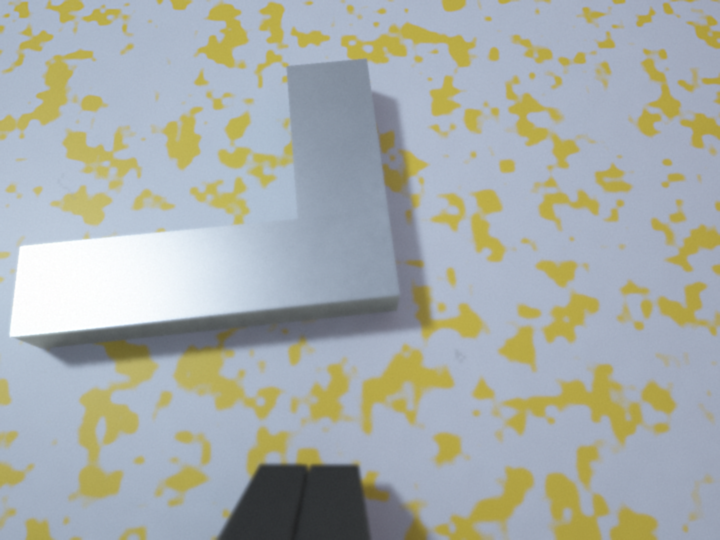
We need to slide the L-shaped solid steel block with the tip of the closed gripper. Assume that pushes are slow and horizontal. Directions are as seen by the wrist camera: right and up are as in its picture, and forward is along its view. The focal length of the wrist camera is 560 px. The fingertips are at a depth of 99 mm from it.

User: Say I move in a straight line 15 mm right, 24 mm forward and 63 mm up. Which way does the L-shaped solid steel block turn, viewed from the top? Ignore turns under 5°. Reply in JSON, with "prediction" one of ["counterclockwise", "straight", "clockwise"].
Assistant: {"prediction": "counterclockwise"}
